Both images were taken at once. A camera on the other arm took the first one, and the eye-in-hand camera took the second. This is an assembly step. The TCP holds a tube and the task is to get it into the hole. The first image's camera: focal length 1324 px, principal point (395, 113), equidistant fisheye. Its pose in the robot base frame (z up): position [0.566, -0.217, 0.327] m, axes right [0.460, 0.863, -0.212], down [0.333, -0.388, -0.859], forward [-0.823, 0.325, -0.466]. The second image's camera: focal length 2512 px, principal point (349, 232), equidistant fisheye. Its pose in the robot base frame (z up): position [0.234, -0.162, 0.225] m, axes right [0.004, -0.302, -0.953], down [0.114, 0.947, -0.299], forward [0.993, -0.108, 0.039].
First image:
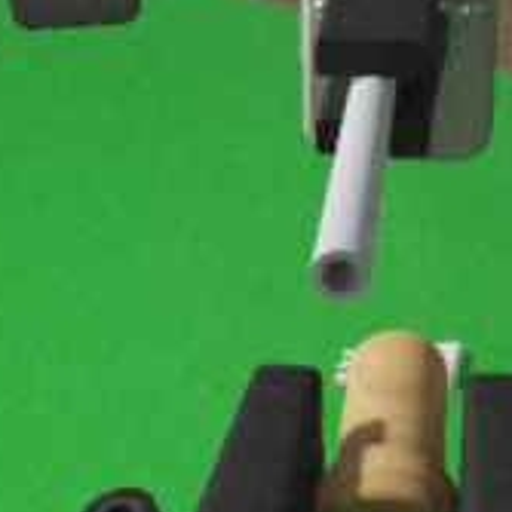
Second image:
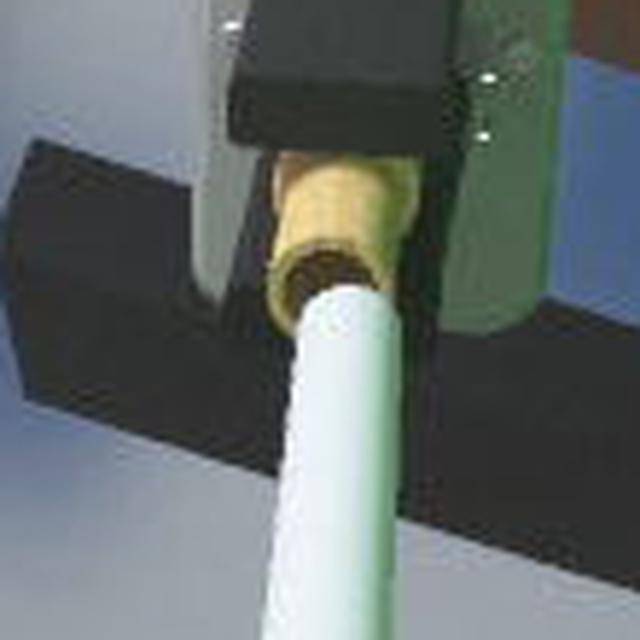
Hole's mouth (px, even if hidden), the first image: (399, 372)
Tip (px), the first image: (340, 276)
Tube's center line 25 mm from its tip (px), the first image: (354, 195)
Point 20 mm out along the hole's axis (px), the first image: (407, 282)
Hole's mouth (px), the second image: (329, 293)
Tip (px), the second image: (350, 332)
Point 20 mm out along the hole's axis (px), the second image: (312, 398)
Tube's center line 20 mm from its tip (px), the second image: (341, 456)
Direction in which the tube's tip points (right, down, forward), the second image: [0.03, -0.40, 0.92]
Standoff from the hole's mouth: 26 mm
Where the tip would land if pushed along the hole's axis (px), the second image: (368, 201)
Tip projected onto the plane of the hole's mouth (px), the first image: (320, 390)
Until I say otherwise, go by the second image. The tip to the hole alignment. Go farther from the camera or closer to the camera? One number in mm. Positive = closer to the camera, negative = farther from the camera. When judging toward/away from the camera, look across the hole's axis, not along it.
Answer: -9
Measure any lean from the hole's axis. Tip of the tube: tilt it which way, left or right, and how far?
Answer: 2° to the right
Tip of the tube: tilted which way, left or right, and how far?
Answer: 2° to the left
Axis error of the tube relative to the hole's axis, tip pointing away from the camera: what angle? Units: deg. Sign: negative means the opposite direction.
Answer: 0
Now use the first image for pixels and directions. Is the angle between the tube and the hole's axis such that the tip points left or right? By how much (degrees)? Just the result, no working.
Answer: 0°
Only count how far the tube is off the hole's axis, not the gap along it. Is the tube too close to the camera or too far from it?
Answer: Too far
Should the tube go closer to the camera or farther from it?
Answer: Closer
